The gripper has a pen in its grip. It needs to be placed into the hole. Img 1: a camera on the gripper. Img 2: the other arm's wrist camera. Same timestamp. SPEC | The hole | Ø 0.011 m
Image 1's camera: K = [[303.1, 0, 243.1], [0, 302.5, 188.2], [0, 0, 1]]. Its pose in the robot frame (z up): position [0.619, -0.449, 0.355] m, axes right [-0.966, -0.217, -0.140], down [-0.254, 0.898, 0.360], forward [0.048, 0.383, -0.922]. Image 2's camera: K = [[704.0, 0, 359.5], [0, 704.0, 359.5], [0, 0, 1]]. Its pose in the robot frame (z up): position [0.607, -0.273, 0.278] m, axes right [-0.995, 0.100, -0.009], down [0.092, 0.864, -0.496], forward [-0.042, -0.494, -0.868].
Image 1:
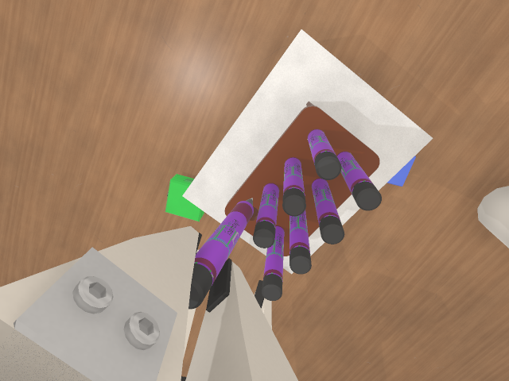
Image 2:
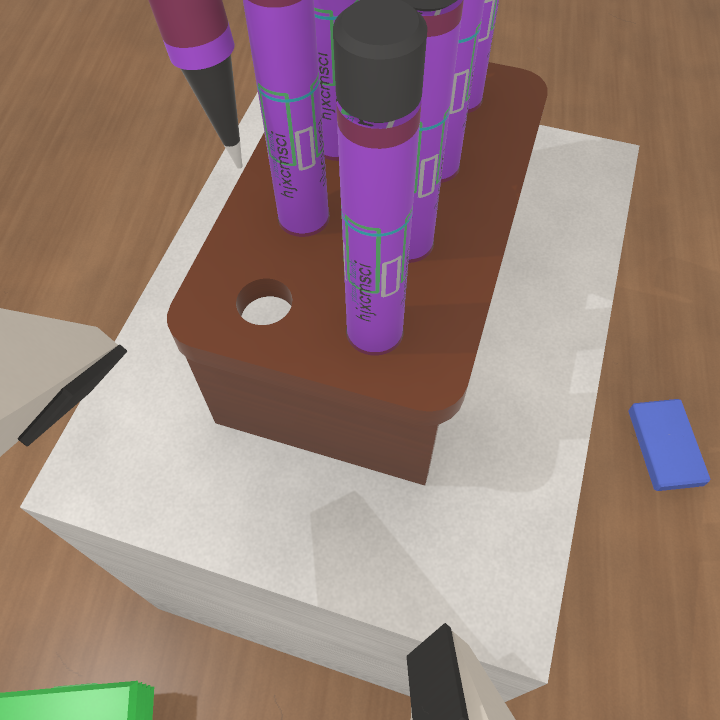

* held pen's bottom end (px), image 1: (252, 198)
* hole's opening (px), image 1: (251, 213)
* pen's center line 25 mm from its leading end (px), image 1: (243, 210)
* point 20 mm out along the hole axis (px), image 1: (247, 227)
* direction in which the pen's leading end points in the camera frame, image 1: [0.21, -0.24, 0.95]
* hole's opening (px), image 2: (264, 301)
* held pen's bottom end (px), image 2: (239, 166)
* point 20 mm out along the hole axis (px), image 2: (249, 234)
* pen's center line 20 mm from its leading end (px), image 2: (208, 70)
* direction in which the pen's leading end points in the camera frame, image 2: [0.12, 0.57, 0.81]
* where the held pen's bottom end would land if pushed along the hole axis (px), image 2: (252, 227)
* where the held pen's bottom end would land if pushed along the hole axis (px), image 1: (255, 188)
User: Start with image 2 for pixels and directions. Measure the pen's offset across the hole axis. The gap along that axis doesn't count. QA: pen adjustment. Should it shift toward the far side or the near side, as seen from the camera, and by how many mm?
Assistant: Near side, 19.0 mm
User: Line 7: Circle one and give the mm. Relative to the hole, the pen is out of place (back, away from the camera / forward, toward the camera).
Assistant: Back, away from the camera, 19.0 mm
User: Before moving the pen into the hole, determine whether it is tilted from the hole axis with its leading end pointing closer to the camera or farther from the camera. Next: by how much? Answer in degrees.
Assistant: 7 degrees closer
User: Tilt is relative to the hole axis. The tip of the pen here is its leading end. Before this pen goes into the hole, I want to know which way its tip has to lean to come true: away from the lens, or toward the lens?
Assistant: Away from the lens
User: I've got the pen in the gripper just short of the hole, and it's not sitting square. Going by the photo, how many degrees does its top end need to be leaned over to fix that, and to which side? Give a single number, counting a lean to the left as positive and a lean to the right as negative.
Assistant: -5°
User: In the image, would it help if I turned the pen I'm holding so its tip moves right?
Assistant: No
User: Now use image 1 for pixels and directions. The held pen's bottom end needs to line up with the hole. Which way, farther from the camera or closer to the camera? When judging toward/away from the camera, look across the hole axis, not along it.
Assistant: farther
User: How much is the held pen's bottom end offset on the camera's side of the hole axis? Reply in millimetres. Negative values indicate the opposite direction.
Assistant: 18.9
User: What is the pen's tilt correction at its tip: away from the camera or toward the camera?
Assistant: The tip needs 6° toward the camera.
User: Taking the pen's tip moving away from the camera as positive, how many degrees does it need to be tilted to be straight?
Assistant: -6°
